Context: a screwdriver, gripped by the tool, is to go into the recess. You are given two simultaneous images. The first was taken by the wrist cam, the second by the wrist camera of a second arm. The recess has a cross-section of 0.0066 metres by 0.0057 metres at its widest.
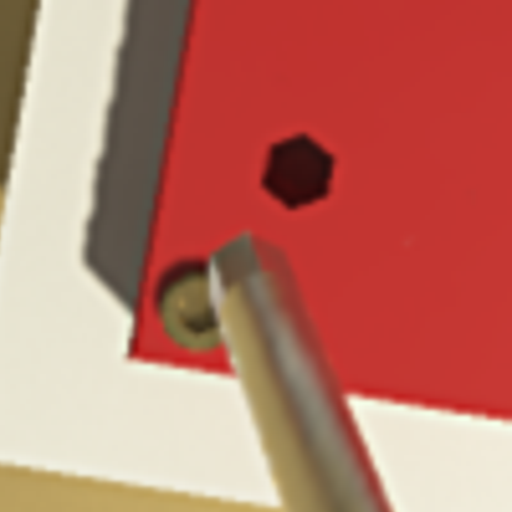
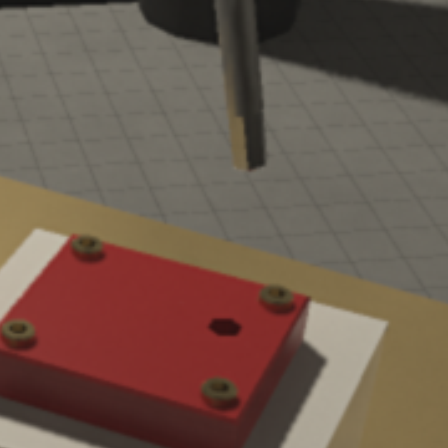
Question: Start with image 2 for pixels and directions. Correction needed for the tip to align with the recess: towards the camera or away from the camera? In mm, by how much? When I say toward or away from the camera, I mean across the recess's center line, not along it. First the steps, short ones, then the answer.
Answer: Image 2: tip at (250, 165), recess at (224, 327)
Image 1: tip at (246, 270), recess at (297, 171)
Let g be the gap along the axis, d the offset away from image 2's camera, and s the offset to the right in image 2
s ≈ 0.2 mm
In image 2 it looks 27.6 mm out along the axis: 0.83 g + 0.56 d = 27.6
In image 1 it looks 7.8 mm out along the axis: 0.25 g + 0.86 d + 0.45 s = 7.8
Solving: g = 33.8 mm, d = -0.9 mm
Final answer: 0.9 mm away
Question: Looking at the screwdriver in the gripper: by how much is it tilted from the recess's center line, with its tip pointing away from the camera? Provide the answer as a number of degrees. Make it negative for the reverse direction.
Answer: -4
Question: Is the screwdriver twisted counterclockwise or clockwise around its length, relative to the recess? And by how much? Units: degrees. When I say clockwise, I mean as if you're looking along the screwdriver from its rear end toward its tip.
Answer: 10 degrees counterclockwise
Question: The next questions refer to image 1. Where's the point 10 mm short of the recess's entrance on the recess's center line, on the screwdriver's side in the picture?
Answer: (284, 201)
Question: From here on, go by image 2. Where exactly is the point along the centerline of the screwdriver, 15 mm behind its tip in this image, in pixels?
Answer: (242, 81)
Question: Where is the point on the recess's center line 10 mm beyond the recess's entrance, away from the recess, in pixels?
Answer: (231, 281)
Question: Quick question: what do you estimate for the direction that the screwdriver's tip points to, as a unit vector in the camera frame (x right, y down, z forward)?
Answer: [0.19, 0.83, 0.53]
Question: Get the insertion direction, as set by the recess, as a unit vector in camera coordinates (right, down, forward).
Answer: [-0.01, 0.77, 0.64]
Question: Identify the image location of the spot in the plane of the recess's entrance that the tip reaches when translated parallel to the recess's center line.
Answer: (225, 329)
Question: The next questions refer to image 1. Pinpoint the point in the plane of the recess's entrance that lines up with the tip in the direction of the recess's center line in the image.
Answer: (294, 162)
